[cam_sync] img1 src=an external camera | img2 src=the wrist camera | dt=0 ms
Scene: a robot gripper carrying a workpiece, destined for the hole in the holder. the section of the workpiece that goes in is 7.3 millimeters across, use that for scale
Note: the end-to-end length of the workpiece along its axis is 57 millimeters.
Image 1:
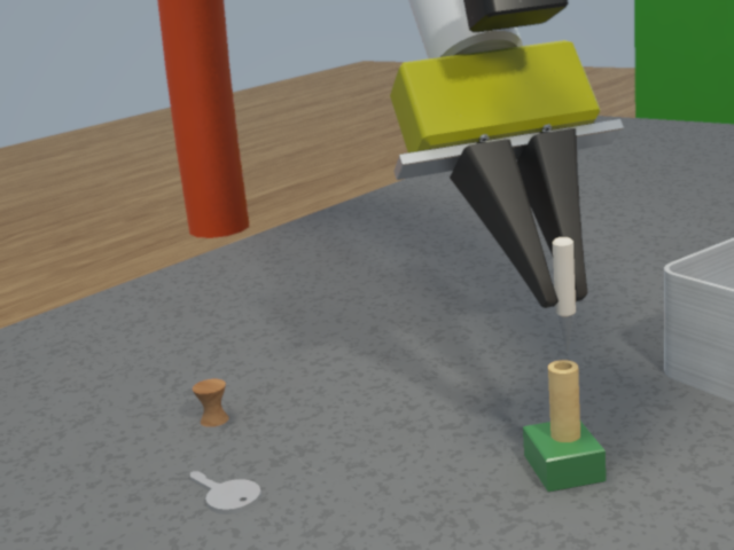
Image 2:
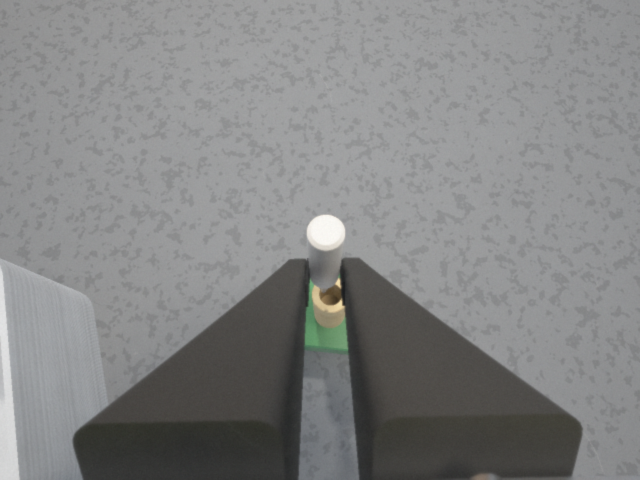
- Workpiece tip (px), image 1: (567, 350)

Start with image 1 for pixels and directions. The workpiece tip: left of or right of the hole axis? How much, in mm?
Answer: Right, 2.2 mm

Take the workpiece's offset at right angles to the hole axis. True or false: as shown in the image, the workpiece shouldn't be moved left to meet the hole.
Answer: False
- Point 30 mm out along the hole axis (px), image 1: (560, 309)
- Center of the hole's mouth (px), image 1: (563, 366)
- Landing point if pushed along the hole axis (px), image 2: (323, 295)
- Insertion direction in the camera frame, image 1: [0.10, 0.94, 0.33]
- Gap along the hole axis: 7.6 mm

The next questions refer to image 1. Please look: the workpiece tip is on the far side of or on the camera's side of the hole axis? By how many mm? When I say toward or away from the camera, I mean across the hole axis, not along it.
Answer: Far side, 1.6 mm

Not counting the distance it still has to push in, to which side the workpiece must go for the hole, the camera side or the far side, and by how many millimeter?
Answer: To the camera side, 1.6 mm.

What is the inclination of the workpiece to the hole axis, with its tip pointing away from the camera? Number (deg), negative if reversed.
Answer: 1
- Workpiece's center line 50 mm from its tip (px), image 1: (563, 253)
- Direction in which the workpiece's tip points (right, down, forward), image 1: [0.11, 0.93, 0.35]
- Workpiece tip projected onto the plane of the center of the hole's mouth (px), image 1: (567, 364)
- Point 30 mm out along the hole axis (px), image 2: (331, 272)
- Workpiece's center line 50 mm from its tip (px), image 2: (325, 241)
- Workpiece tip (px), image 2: (323, 290)
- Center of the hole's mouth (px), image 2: (330, 294)

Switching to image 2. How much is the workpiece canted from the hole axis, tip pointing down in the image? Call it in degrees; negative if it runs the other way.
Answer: 1
